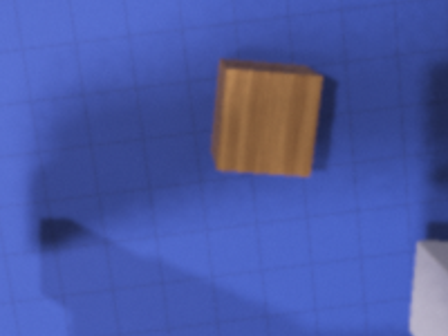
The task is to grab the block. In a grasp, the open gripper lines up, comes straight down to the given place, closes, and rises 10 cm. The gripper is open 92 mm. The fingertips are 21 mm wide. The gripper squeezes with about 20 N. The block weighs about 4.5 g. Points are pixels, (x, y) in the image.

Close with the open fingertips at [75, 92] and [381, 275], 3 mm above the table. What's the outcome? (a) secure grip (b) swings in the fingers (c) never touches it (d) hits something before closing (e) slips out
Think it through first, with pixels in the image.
Way in: clear.
The fingers overlap it by 12 mm from their tips.
They meet a corner or a slope.
That's too steep for friction to hold.
Answer: e
